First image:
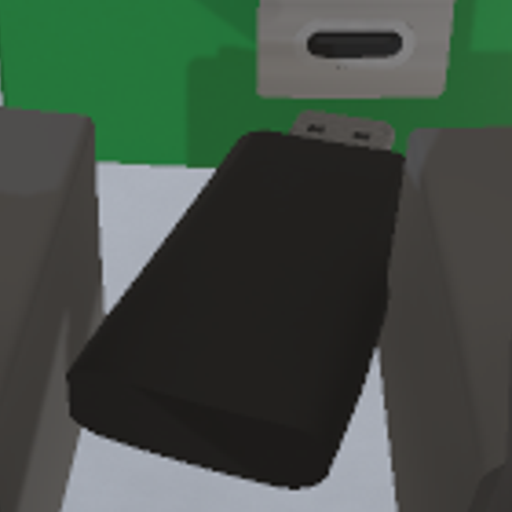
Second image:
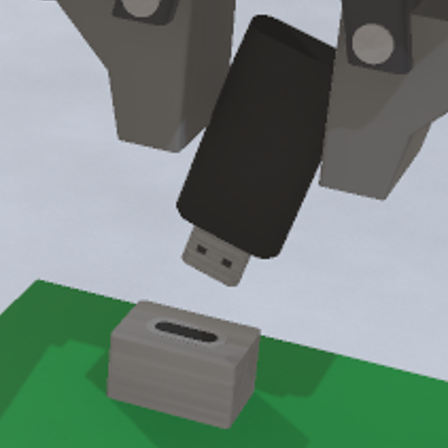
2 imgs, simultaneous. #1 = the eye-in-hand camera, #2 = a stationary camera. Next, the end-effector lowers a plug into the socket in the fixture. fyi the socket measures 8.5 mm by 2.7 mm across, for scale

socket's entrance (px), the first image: [354, 44]
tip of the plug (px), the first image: [346, 127]
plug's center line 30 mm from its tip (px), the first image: [228, 361]
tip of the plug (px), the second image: [209, 271]
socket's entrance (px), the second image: [186, 332]
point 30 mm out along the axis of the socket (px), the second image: [206, 117]
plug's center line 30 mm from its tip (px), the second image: [288, 84]
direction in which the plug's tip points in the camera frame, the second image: [-0.29, 0.79, 0.54]
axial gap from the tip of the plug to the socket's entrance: 0.007 m
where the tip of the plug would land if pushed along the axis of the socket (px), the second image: [204, 320]
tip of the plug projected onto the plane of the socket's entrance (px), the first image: [340, 83]
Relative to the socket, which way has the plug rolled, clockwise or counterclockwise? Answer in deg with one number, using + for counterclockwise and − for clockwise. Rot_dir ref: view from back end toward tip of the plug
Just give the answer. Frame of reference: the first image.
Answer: -1
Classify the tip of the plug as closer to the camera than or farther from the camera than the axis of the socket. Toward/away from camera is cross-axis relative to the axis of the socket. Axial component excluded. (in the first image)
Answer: farther
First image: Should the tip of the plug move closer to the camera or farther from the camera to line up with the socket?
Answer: closer
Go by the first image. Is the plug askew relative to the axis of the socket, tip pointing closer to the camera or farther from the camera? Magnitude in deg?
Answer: farther, 9 degrees
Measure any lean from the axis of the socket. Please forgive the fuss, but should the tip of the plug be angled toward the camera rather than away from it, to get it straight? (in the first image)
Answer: Yes
